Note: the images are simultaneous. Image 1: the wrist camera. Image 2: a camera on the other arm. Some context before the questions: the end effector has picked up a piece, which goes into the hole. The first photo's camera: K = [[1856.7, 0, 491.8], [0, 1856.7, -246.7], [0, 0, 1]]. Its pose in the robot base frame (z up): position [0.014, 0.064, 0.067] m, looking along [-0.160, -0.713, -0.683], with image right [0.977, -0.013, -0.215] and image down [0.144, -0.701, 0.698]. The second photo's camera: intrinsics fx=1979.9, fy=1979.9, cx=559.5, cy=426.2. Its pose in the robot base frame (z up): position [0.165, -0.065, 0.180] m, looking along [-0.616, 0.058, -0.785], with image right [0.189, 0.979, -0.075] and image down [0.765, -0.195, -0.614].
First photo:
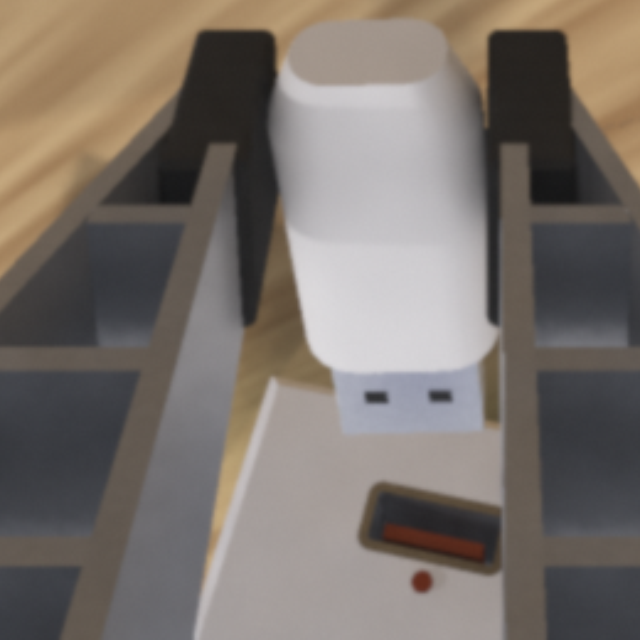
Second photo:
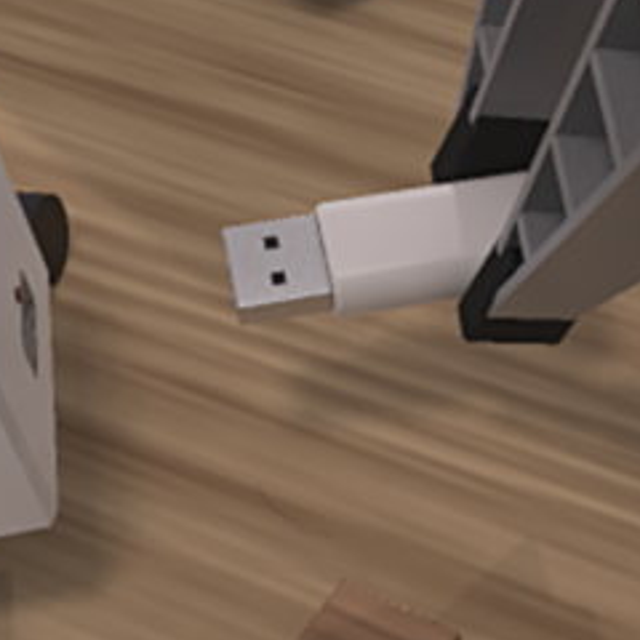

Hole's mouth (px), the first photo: (435, 528)
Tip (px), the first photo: (414, 410)
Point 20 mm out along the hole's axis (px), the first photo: (427, 435)
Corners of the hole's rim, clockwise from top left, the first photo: (379, 490), (503, 517), (492, 566), (366, 539)
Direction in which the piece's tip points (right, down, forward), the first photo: [0.05, 0.77, 0.63]
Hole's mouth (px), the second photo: (28, 323)
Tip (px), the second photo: (230, 277)
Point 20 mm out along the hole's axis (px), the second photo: (187, 292)
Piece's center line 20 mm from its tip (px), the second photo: (387, 251)
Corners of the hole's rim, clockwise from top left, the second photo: (22, 275), (33, 300), (35, 372), (24, 347)
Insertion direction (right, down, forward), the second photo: [-0.98, 0.19, -0.06]
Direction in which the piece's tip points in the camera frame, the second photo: [-0.97, 0.17, -0.17]
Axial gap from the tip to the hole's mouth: 26 mm
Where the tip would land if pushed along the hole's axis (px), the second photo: (27, 316)
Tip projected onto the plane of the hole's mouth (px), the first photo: (426, 530)
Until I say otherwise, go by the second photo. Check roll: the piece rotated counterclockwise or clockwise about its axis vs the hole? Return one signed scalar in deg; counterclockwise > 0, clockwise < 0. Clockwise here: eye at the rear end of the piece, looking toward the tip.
+12
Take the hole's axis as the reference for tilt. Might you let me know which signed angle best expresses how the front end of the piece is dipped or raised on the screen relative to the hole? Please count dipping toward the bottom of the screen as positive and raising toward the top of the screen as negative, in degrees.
-2°
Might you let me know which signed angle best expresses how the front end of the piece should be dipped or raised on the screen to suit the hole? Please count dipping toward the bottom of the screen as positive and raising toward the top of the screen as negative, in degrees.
+2°
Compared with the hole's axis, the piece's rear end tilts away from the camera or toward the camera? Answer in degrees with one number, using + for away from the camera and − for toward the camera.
+6
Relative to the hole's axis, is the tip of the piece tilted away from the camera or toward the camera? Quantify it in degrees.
Toward, 6°
